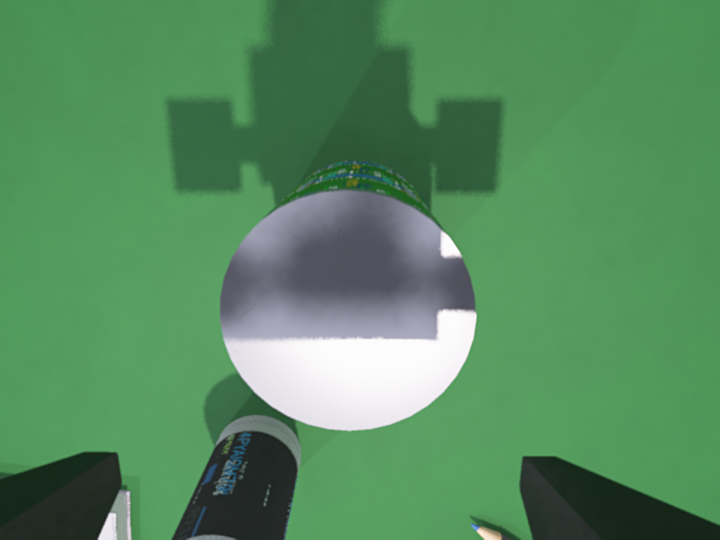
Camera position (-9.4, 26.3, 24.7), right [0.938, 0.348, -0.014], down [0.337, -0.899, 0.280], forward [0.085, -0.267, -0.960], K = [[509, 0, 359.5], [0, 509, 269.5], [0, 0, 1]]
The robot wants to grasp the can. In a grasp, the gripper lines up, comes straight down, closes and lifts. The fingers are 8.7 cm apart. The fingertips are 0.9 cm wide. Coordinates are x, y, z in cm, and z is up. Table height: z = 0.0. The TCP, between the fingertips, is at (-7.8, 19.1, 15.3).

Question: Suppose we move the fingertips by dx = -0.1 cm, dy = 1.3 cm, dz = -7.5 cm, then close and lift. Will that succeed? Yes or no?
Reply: Yes
